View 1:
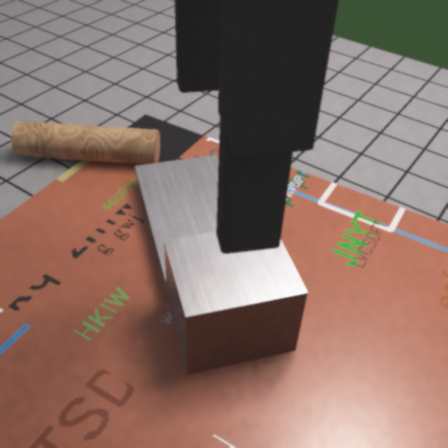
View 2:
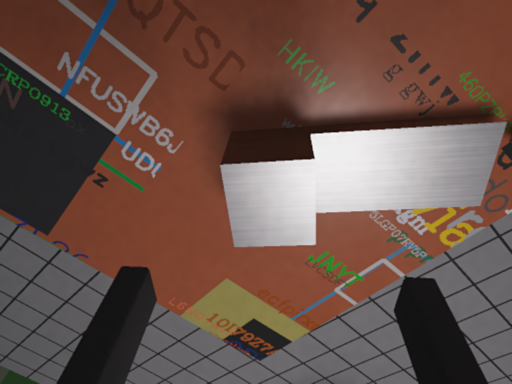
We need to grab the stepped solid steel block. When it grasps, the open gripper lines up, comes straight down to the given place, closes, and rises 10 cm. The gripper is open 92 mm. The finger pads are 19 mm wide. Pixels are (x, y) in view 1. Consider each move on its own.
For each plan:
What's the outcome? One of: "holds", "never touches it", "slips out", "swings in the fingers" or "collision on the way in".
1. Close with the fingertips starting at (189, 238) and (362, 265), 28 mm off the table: slips out
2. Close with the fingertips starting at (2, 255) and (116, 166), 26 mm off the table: never touches it
